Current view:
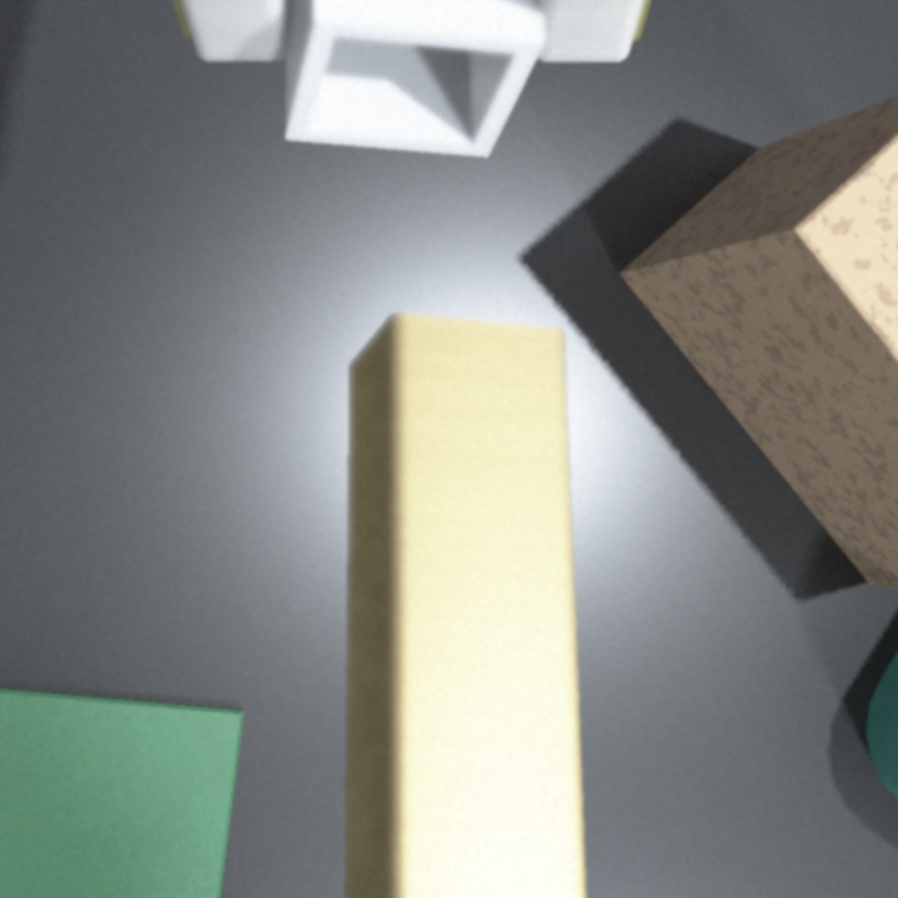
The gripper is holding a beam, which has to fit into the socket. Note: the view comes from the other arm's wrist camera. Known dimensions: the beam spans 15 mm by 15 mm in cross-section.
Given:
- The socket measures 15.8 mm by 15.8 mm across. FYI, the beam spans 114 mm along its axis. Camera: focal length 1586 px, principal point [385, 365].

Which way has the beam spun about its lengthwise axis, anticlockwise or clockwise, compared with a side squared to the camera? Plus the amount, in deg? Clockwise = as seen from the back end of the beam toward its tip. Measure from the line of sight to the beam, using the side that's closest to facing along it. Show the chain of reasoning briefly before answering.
Across its tip, its midline runs from [368, 341] to [536, 357]
Square to the camera, that would run from [365, 350] to [542, 348]
So it's rolled about 18° clockwise
=> Clockwise, 18°
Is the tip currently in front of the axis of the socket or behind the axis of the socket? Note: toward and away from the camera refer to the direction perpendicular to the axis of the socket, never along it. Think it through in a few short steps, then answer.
Tip at [453, 349], socket at [408, 93]
Gap along the axis ≈ 23.8 mm
Pushed straight in, it lands at [447, 106]
Its miss has a component of 13.9 px away from the viewer
Scale that way ≈ 5.9 px/mm
Offset = 13.9 / 5.9 = 2.4 mm
=> Behind
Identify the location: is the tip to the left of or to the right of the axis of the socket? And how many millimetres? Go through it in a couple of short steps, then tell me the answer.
Tip at [453, 349], socket at [408, 93]
Gap along the axis ≈ 23.8 mm
Pushed straight in, it lands at [447, 106]
Its miss has a component of 38.8 px to the right
Scale that way ≈ 11.13 px/mm
Offset = 38.8 / 11.13 = 3.5 mm
=> Right, 3.5 mm
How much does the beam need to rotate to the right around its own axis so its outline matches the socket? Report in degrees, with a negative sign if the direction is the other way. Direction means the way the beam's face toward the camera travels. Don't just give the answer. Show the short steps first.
Across its tip, its midline runs from [368, 341] to [536, 357]
Matched to the socket, that would run from [366, 343] to [539, 354]
So it's rolled about 5° to the right
=> -5
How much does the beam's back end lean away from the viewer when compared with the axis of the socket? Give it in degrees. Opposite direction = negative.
4
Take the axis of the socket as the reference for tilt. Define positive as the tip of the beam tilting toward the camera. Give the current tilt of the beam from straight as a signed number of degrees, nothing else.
4
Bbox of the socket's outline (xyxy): [308, 35, 516, 145]
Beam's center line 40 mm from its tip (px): [460, 840]
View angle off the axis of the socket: 58°
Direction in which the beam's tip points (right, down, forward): [0.00, -0.95, 0.31]
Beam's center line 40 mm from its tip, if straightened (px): [467, 838]
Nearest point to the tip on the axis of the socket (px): [412, 339]
